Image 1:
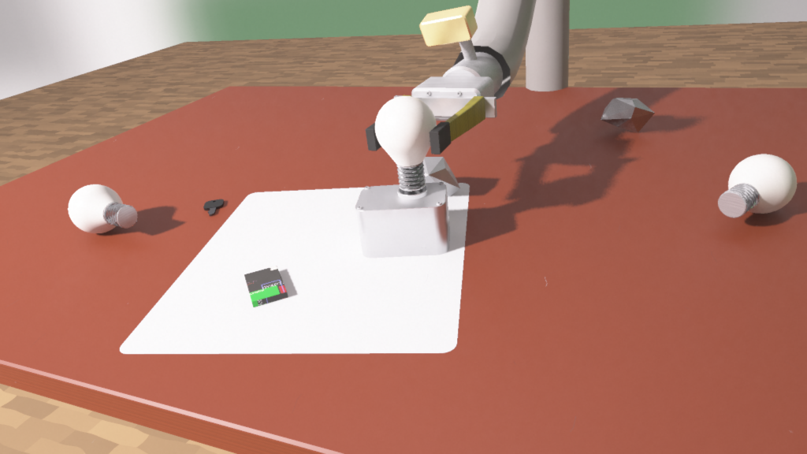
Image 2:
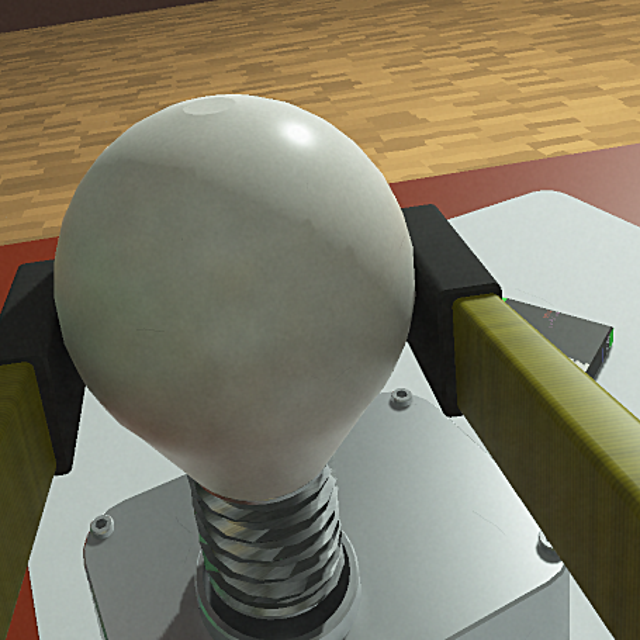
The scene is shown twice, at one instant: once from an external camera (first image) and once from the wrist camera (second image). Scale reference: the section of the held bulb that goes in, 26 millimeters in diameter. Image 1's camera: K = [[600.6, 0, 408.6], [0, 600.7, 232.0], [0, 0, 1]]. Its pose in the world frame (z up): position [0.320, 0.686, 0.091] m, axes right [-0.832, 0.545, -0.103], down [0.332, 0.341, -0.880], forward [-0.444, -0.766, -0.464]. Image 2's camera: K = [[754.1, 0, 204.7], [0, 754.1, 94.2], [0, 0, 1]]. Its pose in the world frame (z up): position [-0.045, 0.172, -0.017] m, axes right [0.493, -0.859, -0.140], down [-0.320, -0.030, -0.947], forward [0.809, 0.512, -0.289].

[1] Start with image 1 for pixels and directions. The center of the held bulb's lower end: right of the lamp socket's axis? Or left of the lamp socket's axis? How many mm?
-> 0.1 mm right
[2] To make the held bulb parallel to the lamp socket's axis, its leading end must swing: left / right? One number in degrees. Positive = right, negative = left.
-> -0.3
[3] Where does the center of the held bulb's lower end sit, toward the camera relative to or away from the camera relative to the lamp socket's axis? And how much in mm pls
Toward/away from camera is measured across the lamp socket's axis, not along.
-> 0.1 mm away
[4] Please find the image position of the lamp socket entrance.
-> [412, 188]
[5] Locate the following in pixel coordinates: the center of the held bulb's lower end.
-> [412, 186]
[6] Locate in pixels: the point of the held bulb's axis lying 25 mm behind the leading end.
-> [409, 162]
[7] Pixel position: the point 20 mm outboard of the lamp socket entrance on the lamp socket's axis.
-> [410, 169]
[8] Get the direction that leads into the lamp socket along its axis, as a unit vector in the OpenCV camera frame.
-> [0.10, 0.88, 0.46]
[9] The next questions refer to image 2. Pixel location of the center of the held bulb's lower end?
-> [273, 556]
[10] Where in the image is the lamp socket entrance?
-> [275, 567]
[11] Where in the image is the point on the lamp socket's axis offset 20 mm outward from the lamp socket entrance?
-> [262, 480]
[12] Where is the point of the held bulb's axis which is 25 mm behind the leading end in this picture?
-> [257, 444]
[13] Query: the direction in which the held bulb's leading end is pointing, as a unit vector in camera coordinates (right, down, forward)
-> [0.14, 0.95, 0.28]
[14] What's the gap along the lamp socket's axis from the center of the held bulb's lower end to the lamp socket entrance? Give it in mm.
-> 2.8 mm
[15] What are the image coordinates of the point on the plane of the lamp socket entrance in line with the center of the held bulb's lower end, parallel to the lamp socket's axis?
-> [275, 568]
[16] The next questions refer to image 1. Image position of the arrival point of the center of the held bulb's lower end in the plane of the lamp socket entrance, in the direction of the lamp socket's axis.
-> [413, 188]
